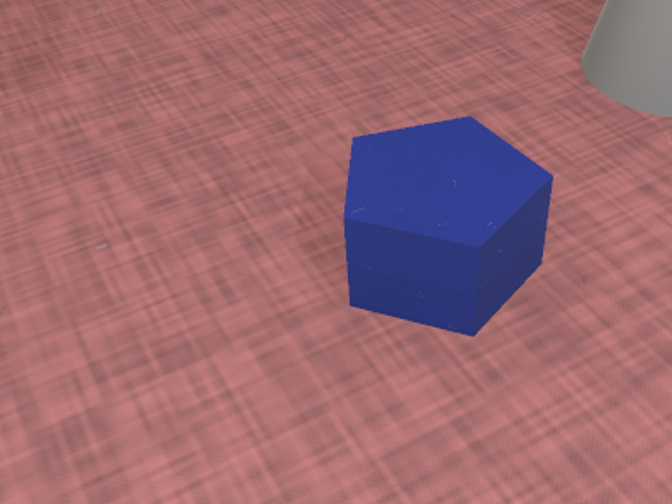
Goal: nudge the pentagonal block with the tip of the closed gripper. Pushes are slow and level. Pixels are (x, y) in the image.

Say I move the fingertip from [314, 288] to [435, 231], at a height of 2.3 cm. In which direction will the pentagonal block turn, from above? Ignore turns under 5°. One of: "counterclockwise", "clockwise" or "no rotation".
counterclockwise
